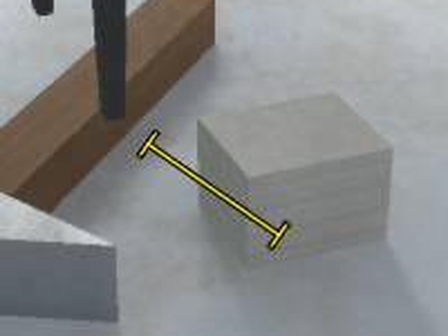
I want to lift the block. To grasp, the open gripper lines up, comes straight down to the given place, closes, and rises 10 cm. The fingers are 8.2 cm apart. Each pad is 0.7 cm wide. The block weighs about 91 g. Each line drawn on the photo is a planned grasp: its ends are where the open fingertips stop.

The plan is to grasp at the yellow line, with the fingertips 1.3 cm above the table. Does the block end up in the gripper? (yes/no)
no
